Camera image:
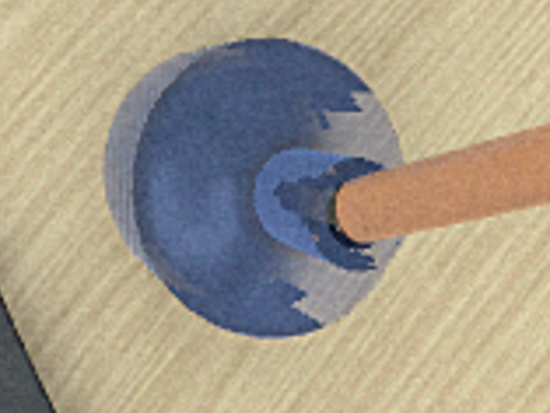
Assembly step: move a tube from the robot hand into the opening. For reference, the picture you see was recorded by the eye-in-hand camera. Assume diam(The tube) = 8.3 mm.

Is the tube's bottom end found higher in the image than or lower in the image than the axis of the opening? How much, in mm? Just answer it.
higher, 1 mm

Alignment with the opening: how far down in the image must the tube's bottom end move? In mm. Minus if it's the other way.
1

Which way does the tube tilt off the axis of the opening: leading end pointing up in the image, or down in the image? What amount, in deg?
down, 15.1°

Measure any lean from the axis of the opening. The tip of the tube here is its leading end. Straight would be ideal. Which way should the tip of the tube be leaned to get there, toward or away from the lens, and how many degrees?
Away from the lens, 11.7°
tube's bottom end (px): (362, 210)
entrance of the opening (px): (358, 214)
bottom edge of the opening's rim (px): (351, 249)
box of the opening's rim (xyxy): [326, 179, 390, 249]
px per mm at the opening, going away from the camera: 7.1
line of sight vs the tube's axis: 33.7°
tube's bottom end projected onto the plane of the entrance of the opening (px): (352, 207)
